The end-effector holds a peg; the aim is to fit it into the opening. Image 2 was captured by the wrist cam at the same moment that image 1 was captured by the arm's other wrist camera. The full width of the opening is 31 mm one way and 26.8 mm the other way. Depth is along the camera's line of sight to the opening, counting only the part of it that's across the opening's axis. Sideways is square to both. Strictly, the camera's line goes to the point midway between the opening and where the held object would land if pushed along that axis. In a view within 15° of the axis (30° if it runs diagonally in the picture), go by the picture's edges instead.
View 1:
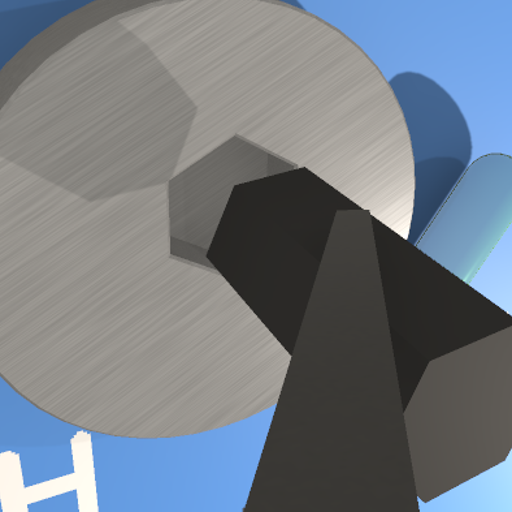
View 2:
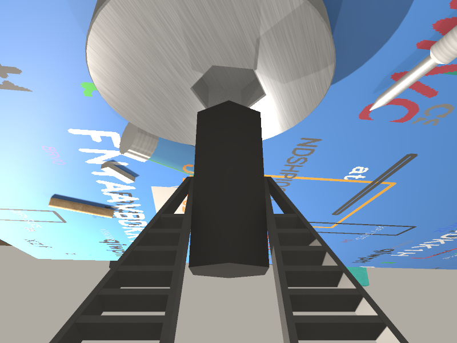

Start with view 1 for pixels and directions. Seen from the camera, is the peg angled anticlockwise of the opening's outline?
No

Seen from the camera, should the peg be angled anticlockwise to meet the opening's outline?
Yes

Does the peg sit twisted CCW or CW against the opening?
It sits twisted 22.5° CW.

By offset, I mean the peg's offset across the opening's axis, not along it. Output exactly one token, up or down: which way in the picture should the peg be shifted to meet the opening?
down

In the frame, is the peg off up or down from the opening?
up

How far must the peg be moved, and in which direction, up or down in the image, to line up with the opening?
2.0 mm down

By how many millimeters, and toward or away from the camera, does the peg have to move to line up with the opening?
1.3 mm toward the camera.

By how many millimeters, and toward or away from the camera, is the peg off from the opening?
1.3 mm away from the camera.

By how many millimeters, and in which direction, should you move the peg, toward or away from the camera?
1.3 mm toward the camera
